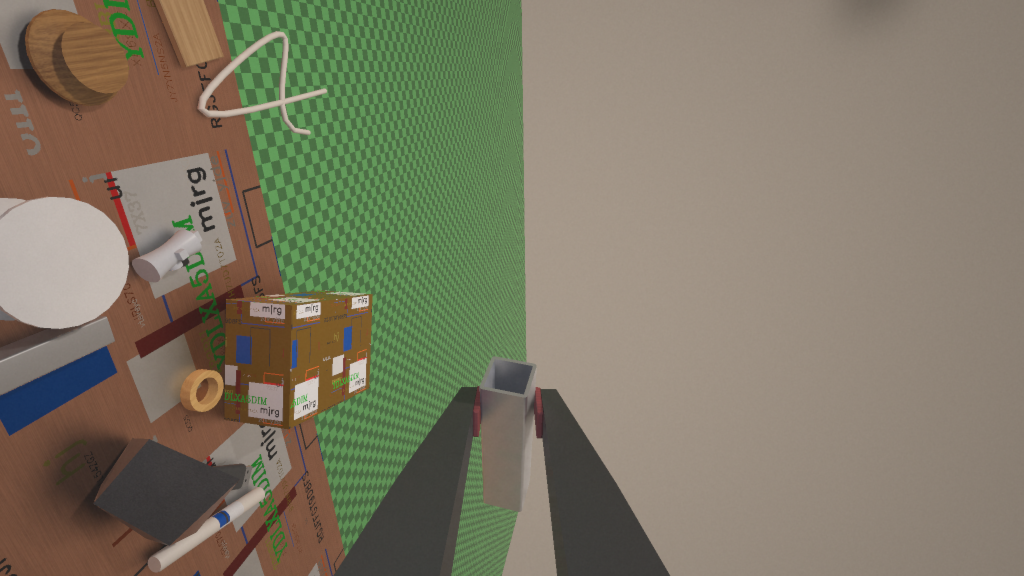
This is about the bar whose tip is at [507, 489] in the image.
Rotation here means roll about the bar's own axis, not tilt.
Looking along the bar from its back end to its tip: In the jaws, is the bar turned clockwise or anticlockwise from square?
Clockwise
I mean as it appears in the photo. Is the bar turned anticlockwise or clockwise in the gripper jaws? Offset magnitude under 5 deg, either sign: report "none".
Clockwise
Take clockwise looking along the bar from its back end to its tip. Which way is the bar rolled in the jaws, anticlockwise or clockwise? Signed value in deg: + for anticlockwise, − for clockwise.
-14
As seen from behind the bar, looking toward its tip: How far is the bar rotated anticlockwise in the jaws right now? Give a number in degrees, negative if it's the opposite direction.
-14
